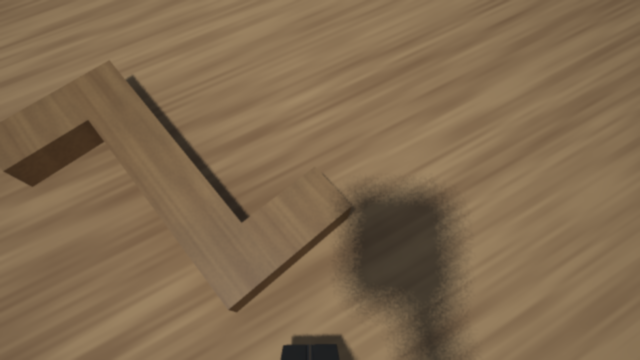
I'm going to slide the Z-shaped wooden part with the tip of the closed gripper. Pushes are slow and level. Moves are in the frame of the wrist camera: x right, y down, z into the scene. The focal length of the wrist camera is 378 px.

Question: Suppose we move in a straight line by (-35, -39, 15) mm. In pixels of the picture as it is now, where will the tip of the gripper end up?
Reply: (212, 228)

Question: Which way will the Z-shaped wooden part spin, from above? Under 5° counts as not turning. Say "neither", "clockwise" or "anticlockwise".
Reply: neither

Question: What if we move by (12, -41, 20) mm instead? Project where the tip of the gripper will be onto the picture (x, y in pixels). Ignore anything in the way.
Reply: (342, 223)

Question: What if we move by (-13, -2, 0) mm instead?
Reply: (268, 351)
